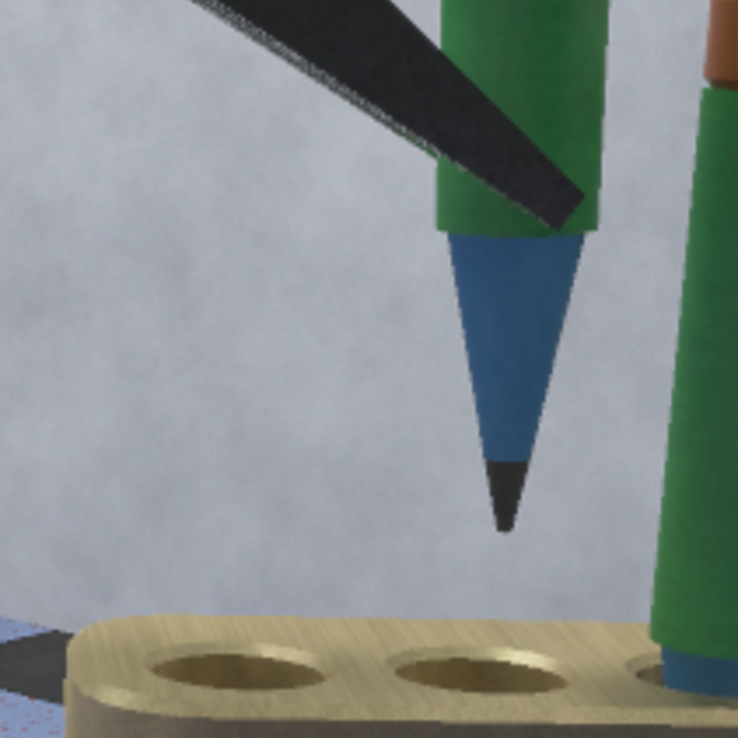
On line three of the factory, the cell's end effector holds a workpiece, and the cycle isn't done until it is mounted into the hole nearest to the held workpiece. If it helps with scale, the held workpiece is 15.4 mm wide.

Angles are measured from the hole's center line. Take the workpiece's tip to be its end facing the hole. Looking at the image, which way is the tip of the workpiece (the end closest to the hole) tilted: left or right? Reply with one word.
right
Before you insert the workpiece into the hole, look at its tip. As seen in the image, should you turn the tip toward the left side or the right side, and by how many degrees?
The left side, 2.3 degrees
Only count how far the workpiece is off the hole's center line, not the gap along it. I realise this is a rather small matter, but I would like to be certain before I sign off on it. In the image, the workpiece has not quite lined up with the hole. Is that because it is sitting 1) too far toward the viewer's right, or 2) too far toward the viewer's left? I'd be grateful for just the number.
1
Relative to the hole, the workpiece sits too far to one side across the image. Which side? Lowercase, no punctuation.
right
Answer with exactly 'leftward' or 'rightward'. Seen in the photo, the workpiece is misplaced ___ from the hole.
rightward
